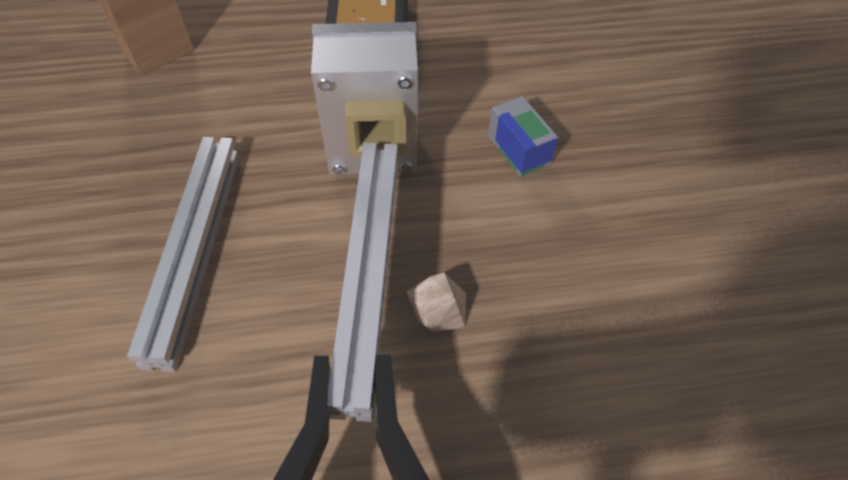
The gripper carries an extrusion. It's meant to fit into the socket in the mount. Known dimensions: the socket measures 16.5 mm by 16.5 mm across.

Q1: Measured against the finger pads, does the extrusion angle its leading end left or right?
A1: Right
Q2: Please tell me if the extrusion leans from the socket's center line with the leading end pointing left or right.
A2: Right
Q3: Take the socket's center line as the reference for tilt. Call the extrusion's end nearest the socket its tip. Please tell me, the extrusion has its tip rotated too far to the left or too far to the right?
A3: Too far to the right.
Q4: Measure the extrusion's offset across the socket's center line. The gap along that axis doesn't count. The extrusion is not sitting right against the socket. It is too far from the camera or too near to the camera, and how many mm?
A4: Too far from the camera, by 4.7 mm.
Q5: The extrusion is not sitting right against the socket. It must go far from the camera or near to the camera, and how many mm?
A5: Near to the camera, by 4.7 mm.
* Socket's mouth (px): [376, 136]
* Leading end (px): [381, 154]
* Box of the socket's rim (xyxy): [357, 122, 395, 149]
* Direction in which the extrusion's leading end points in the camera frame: [0.05, -0.83, 0.55]
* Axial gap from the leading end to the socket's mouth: 7.0 mm
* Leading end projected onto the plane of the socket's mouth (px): [380, 143]
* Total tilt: 6°
